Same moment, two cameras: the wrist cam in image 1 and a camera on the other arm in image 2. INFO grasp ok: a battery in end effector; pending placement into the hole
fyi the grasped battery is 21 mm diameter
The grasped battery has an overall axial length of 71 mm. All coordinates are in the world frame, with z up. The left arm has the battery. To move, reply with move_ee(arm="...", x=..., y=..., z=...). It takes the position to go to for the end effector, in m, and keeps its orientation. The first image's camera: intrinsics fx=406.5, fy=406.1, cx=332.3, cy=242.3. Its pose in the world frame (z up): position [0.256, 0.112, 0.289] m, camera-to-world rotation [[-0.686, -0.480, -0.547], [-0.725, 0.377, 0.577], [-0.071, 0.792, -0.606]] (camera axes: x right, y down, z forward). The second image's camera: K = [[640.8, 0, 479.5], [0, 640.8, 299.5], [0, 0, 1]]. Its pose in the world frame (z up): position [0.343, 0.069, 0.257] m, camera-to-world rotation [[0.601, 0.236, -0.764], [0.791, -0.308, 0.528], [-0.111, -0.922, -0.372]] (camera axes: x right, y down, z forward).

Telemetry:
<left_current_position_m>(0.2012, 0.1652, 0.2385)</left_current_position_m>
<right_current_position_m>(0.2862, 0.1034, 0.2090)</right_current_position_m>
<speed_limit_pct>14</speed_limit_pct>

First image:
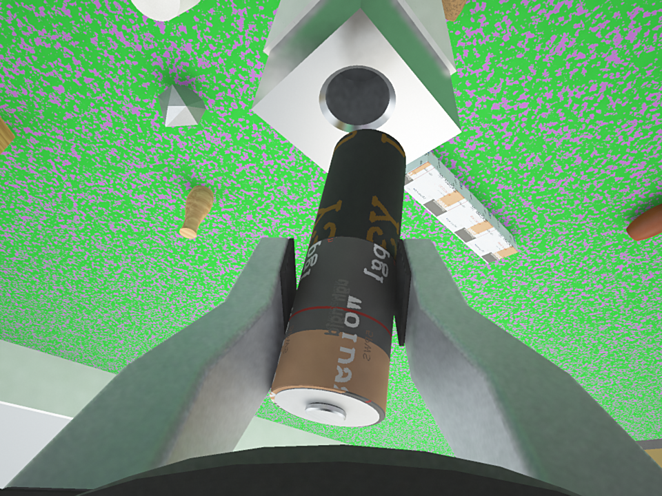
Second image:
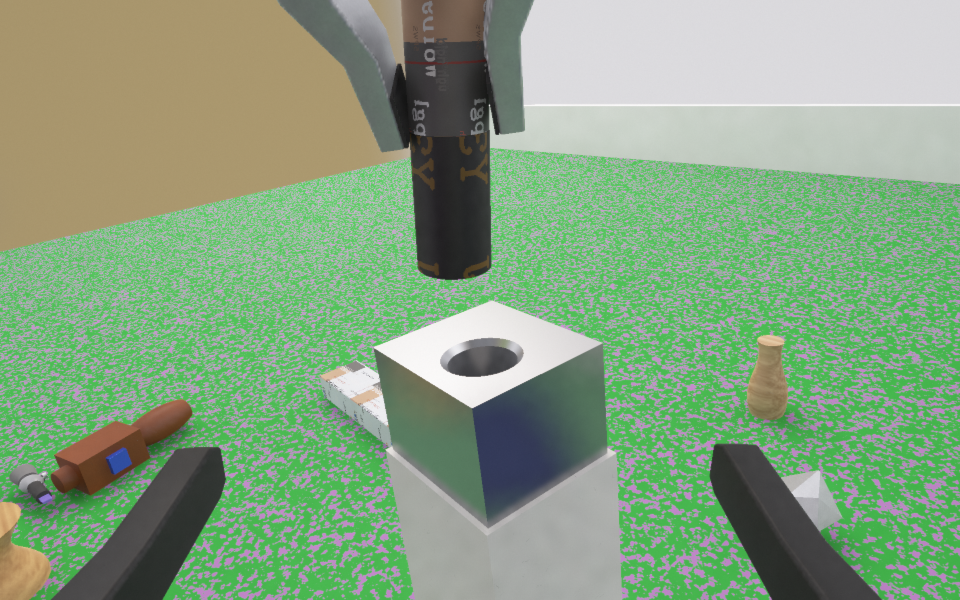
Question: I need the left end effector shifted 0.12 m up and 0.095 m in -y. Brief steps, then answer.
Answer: Now at (0.2012, 0.1652, 0.2385)
Move by (0.0000, -0.0950, 0.1200)
x: 0.2012 + 0.0000 = 0.2012
y: 0.1652 - 0.0950 = 0.0702
z: 0.2385 + 0.1200 = 0.3585
Final answer: move_ee(arm="left", x=0.2012, y=0.0702, z=0.3585)
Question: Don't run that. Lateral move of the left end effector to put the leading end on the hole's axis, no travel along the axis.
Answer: move_ee(arm="left", x=0.2034, y=0.1692, z=0.2385)
